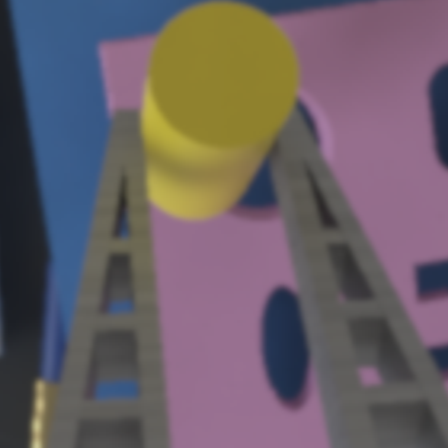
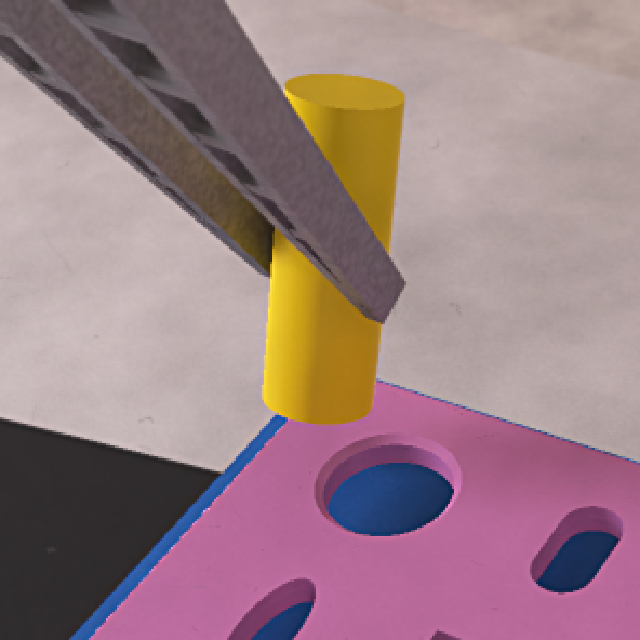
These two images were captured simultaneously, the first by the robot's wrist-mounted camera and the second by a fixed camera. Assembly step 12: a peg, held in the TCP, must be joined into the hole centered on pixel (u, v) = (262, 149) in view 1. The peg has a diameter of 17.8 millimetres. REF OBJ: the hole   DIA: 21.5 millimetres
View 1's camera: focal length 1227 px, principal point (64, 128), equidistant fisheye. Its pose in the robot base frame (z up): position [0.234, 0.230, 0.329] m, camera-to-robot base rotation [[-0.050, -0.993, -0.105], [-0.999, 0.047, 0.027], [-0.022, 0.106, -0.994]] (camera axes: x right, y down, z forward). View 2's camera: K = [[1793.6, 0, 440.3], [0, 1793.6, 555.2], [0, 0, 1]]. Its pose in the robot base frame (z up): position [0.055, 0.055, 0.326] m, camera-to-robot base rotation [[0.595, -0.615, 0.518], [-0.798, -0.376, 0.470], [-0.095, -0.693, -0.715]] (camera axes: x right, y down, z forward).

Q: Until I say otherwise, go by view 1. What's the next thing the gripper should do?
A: Swing the peg's tail end 19.6° toward the bottom of the picture, pivoting on its tip. Move the peg 0.012 m to the right. Then slide it straight in.
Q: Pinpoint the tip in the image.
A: (194, 163)
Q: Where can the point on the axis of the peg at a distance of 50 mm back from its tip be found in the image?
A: (224, 74)
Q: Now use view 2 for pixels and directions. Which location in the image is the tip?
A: (318, 399)
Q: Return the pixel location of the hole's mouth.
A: (387, 483)
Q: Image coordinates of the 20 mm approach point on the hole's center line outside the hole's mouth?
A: (372, 389)
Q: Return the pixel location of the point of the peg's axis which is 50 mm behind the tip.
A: (345, 91)
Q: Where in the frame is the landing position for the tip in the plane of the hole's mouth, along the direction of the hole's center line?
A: (328, 456)
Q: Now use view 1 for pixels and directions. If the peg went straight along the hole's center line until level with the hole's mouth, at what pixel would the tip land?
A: (188, 153)
